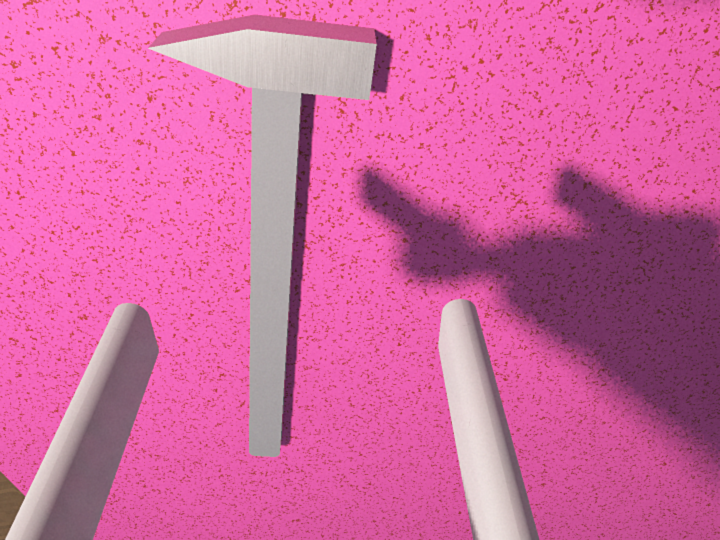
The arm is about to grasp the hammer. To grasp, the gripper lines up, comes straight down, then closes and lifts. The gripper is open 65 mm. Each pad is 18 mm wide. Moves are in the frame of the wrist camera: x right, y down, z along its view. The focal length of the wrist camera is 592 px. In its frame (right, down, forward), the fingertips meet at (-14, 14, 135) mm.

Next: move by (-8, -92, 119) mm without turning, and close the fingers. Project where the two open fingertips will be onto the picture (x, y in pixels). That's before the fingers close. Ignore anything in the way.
(231, 88) and (383, 87)

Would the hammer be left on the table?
No.

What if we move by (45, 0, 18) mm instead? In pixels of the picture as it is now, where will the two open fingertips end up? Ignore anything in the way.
(353, 324) and (604, 320)

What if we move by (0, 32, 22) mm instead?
(184, 443) and (428, 439)

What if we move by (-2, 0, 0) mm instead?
(146, 331) and (431, 327)

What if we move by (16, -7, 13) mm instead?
(238, 296) and (497, 293)

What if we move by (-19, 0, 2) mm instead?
(74, 330) and (356, 326)

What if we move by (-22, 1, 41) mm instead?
(129, 320) and (349, 317)

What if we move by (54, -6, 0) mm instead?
(394, 306) and (676, 303)
